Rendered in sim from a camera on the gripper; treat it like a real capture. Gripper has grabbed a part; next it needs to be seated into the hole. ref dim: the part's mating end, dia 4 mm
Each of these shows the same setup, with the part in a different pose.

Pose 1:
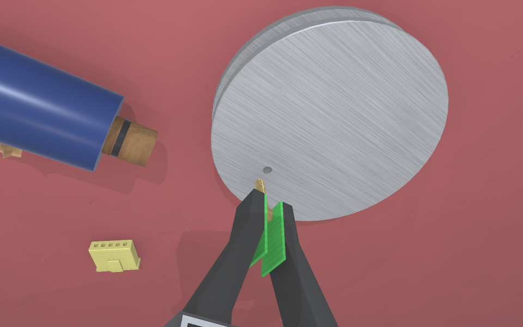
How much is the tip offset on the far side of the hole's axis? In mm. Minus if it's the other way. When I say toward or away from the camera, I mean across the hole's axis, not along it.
4.8

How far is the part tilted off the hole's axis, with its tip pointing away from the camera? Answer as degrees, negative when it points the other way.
7

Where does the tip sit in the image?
(259, 182)

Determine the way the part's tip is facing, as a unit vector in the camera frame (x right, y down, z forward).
[-0.10, -0.52, 0.85]

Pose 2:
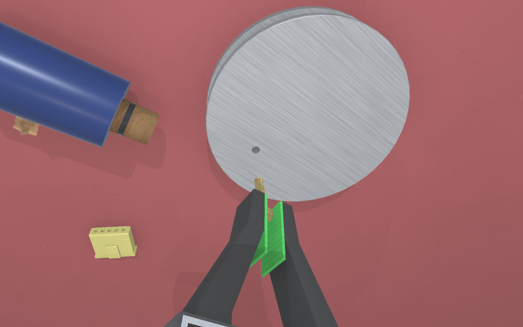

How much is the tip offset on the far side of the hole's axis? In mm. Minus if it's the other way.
1.2

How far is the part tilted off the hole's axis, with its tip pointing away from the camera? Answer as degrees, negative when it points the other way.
0

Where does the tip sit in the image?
(258, 180)

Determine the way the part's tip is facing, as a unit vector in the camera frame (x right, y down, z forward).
[-0.12, -0.57, 0.81]

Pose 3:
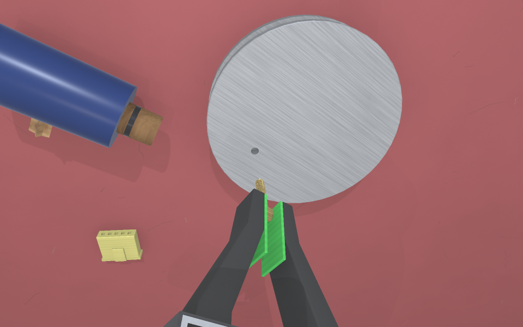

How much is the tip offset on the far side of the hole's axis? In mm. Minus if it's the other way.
0.0

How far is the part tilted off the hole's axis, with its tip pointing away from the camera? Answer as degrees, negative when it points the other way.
0

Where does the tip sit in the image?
(259, 182)

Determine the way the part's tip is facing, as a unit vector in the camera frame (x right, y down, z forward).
[-0.10, -0.52, 0.85]

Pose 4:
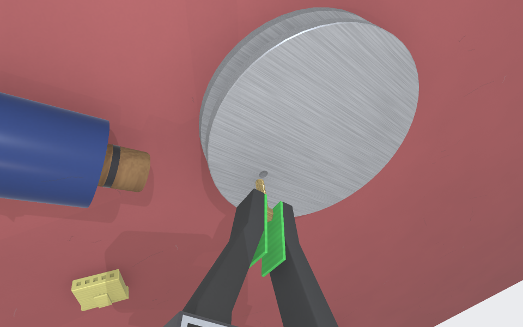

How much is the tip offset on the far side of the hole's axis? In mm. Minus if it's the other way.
2.2

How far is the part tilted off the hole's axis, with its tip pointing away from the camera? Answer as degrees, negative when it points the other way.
13

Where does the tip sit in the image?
(259, 182)

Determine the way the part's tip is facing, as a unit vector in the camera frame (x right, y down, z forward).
[-0.10, -0.52, 0.85]

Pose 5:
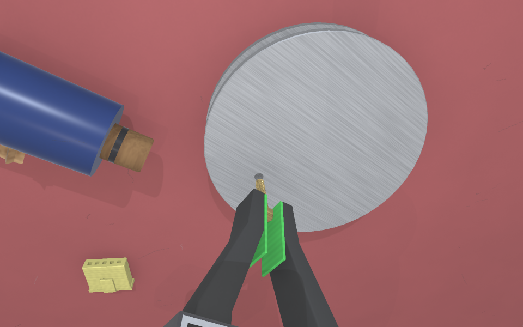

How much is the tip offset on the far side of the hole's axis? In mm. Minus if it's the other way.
0.0

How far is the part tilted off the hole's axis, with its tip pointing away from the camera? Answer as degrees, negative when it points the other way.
0

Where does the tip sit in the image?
(259, 182)

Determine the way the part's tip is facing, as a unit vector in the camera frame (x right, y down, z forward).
[-0.10, -0.52, 0.85]

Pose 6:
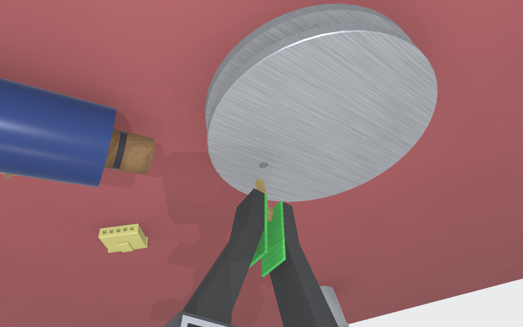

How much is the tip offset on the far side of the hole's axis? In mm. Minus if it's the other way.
1.0

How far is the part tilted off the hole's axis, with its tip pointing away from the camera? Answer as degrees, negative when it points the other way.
19

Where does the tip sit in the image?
(259, 182)

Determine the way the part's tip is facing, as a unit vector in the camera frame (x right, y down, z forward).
[-0.10, -0.52, 0.85]

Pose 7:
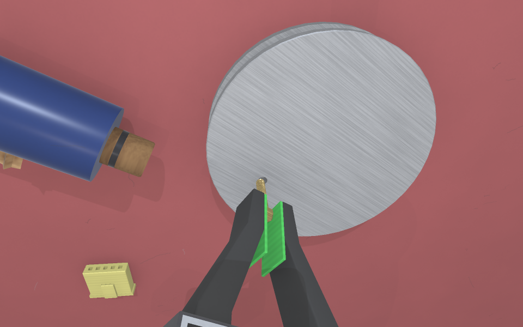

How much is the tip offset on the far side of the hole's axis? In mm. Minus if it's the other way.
0.5

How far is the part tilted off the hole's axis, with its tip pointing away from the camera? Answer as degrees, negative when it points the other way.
0

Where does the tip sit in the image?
(260, 182)

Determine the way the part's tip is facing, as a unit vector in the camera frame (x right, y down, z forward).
[-0.08, -0.52, 0.85]

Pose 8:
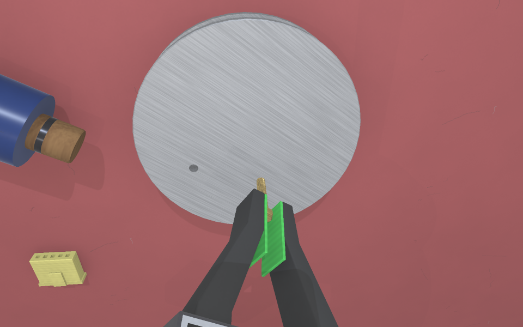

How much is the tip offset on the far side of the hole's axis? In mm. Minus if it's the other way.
1.3

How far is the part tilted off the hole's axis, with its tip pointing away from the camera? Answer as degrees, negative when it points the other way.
-3

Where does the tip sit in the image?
(260, 180)

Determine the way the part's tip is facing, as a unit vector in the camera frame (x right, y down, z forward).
[-0.07, -0.56, 0.83]
